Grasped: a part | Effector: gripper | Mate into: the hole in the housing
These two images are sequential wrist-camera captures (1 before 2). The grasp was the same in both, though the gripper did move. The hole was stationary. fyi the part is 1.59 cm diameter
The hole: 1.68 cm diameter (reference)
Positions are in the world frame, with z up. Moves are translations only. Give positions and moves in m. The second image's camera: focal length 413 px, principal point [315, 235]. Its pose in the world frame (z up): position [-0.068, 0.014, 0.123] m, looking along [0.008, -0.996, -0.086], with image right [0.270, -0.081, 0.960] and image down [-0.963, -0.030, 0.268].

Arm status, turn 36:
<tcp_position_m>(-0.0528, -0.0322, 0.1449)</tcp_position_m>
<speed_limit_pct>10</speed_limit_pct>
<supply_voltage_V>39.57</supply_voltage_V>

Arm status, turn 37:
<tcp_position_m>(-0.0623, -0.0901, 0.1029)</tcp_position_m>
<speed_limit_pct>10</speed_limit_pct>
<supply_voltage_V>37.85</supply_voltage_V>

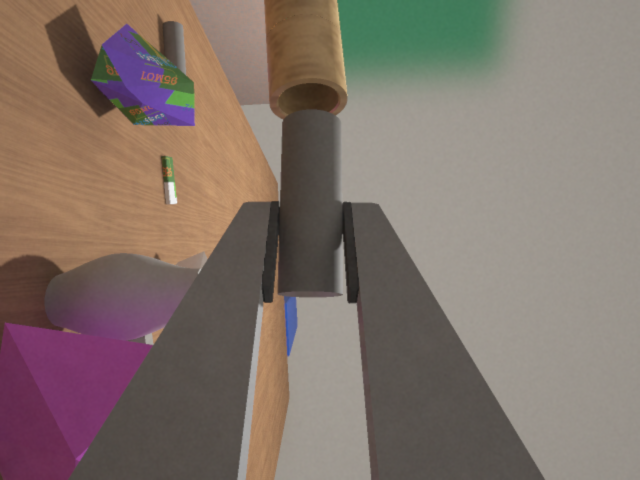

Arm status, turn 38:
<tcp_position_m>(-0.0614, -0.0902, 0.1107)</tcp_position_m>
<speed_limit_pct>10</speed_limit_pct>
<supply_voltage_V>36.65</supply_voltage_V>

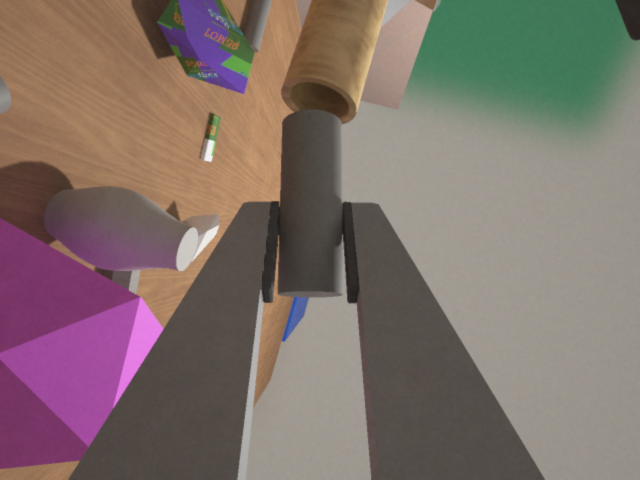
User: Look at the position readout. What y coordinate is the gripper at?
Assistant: -0.0902
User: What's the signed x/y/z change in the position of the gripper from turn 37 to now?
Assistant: (0.0009, -0.0001, 0.0078)
